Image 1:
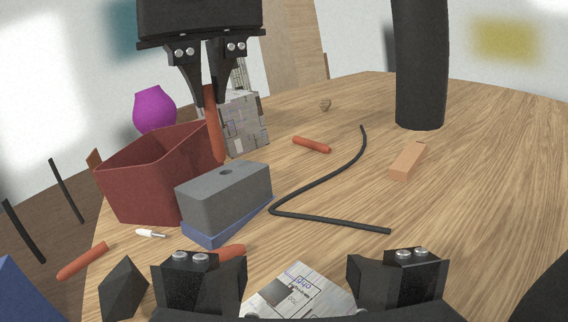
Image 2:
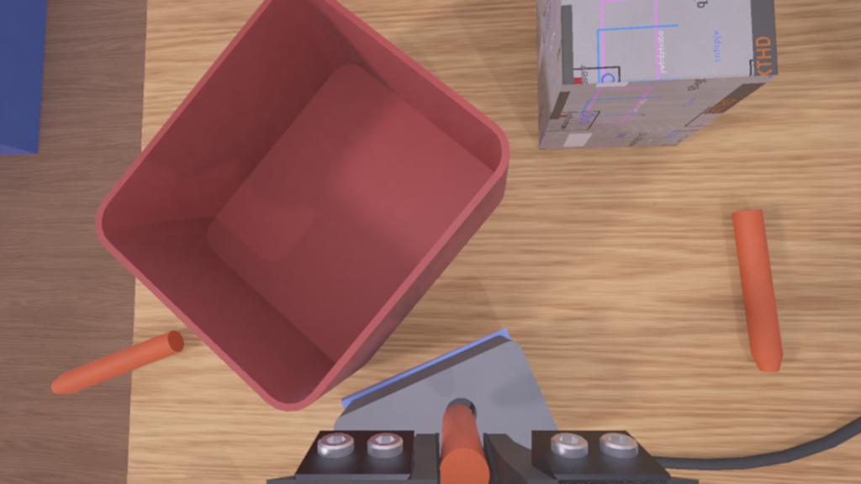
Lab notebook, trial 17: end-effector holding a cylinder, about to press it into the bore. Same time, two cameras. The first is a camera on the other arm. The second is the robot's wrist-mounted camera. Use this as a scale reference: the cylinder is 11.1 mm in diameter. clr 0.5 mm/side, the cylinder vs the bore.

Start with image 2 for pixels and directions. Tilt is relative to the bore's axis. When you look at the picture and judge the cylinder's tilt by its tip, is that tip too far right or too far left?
The tip is too far right.
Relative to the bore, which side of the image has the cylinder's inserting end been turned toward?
Right
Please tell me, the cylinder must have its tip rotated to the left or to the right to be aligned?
To the left.
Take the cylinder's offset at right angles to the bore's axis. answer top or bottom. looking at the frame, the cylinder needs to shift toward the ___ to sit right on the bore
bottom
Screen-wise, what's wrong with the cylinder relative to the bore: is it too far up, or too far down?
It's too far up on the screen.
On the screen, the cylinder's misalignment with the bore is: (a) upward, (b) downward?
(a) upward
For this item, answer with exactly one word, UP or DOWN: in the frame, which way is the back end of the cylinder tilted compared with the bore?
UP
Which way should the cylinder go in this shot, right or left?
It should go right.
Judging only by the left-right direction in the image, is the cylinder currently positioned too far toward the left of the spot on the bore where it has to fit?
Yes
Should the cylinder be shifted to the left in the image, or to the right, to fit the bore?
It should be shifted to the right.
